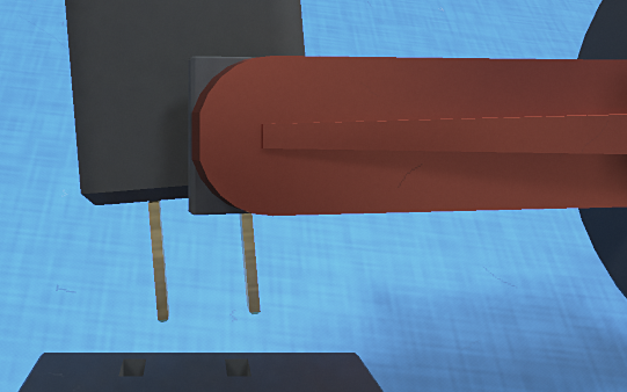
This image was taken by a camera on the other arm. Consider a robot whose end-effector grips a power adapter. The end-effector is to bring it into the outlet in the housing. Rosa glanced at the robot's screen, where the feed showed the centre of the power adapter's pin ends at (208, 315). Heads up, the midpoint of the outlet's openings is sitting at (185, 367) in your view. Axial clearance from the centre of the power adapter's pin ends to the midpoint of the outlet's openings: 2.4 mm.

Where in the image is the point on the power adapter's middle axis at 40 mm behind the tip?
(185, 32)
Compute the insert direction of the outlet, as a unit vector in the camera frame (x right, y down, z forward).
[0.00, 1.00, 0.04]
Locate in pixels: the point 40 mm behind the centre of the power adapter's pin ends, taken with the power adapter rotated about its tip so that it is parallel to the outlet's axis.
(209, 29)
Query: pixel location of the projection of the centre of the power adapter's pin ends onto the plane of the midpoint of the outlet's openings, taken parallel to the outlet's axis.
(208, 331)
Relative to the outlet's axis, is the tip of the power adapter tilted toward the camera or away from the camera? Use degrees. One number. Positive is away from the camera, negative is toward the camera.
-3
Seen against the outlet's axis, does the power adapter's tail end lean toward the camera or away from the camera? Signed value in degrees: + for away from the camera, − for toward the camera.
3
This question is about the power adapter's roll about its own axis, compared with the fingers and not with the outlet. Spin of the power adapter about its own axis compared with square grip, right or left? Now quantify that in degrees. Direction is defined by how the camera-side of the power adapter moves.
Left, 17 degrees
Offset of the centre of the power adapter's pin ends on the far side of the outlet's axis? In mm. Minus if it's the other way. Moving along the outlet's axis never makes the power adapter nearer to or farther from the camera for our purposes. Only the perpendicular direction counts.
18.4
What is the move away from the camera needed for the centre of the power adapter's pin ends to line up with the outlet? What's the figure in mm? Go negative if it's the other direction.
-18.4
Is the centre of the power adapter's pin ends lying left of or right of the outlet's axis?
Right
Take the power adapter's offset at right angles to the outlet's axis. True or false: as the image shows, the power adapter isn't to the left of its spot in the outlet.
True
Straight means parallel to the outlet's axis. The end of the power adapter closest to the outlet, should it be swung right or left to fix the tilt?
It should be swung left.
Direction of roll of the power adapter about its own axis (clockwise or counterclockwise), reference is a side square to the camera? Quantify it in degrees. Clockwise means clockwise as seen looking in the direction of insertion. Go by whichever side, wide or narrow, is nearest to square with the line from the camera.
0 degrees
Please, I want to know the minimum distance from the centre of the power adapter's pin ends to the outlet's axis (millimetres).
18.7 mm
